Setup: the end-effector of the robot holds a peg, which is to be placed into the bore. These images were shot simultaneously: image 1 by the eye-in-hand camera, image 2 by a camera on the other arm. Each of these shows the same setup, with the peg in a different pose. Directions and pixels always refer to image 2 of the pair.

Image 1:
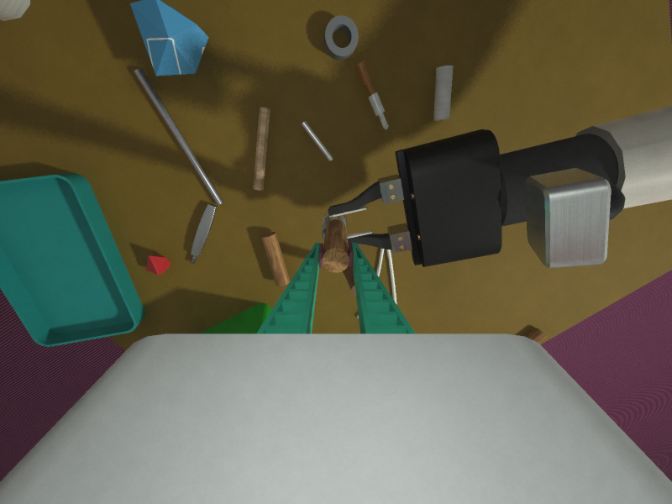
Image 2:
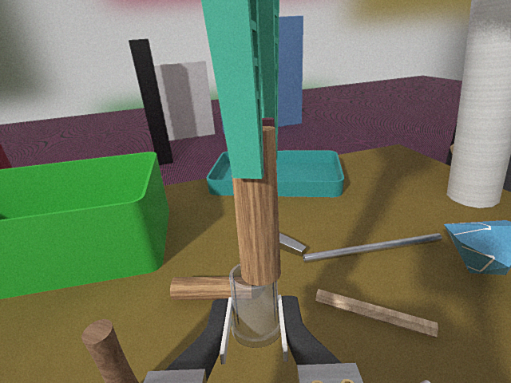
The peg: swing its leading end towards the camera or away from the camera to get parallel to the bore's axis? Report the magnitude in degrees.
0.0°
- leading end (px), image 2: (261,273)
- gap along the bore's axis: 1 mm

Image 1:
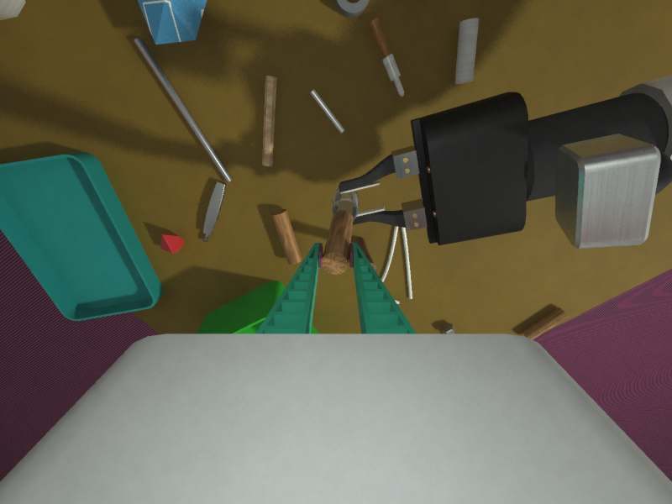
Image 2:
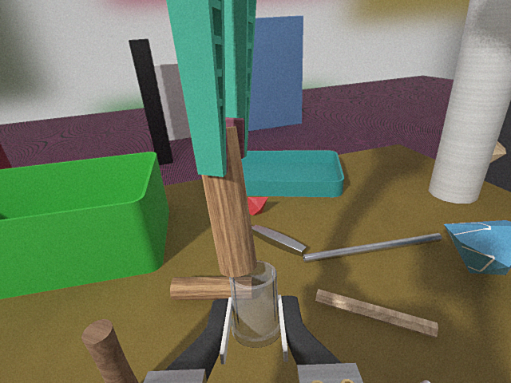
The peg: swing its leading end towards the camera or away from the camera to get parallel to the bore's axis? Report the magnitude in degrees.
away, 4.8°
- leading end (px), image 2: (238,266)
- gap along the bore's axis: 1 mm

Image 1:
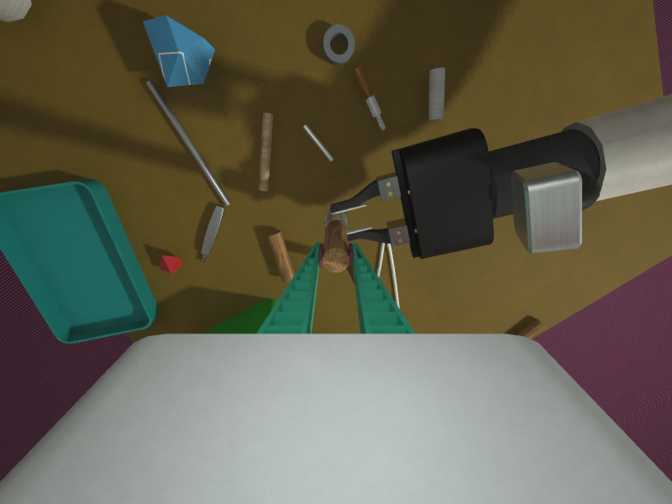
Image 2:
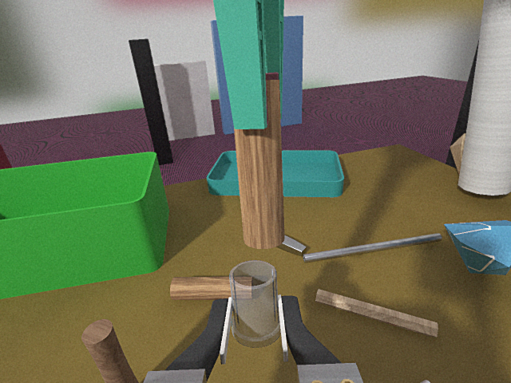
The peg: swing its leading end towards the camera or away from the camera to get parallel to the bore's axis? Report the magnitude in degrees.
0.0°
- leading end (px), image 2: (264,238)
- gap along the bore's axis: 17 mm

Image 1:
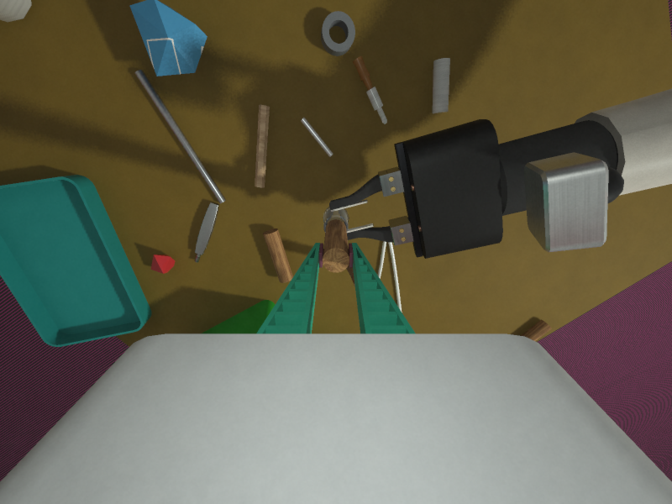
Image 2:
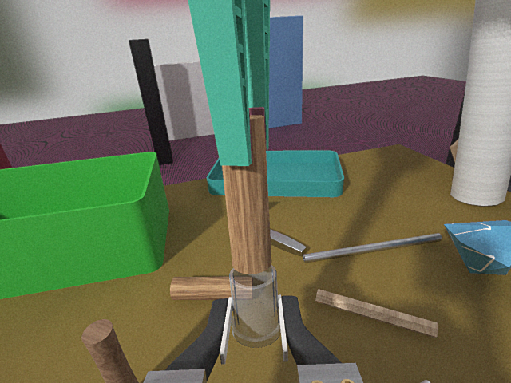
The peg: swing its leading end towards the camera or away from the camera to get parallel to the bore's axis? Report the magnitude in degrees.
0.0°
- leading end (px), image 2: (252,262)
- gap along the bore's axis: 5 mm

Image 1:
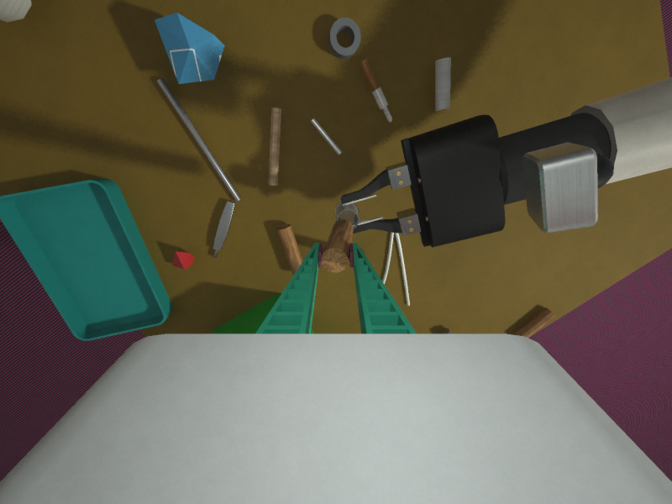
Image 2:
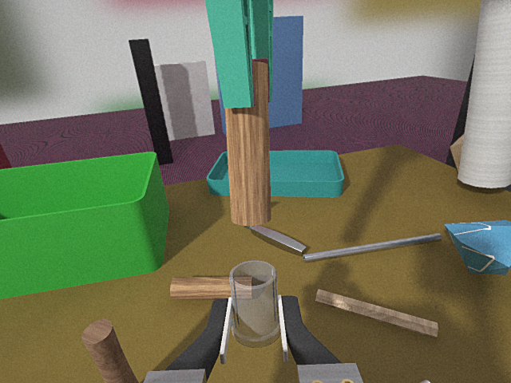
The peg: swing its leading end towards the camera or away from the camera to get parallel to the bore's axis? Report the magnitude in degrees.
away, 6.0°
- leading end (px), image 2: (251,218)
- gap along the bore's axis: 24 mm
